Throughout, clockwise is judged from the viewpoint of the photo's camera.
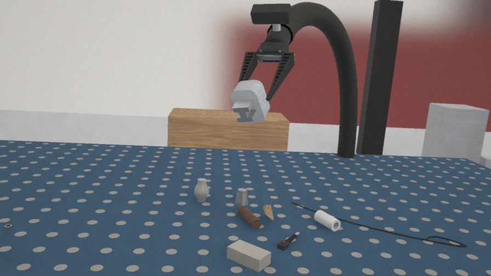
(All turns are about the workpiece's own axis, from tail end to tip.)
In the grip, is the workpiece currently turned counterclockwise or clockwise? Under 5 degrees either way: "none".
counterclockwise
